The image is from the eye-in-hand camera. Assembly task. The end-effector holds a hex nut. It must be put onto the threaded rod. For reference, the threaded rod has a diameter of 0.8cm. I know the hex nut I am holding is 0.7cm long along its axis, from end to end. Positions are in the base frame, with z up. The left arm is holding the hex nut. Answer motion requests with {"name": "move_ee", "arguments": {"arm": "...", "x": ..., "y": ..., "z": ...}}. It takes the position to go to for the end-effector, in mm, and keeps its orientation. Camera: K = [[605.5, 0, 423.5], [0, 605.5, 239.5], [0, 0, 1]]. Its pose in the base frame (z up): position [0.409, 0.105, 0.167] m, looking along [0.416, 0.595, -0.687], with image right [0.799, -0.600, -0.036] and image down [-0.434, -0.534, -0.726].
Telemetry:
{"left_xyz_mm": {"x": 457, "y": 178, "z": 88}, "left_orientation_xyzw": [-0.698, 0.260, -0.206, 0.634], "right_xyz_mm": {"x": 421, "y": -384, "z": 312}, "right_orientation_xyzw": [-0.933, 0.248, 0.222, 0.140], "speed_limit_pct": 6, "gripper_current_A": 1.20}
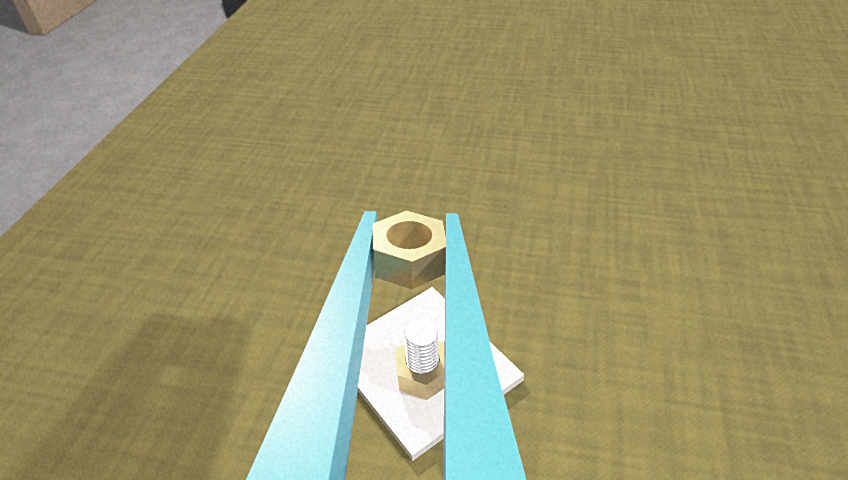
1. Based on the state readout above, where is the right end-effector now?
{"x": 421, "y": -384, "z": 312}

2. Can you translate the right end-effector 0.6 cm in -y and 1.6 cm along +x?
{"name": "move_ee", "arguments": {"arm": "right", "x": 437, "y": -390, "z": 312}}

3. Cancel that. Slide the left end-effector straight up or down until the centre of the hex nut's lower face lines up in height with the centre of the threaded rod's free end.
{"name": "move_ee", "arguments": {"arm": "left", "x": 457, "y": 178, "z": 58}}
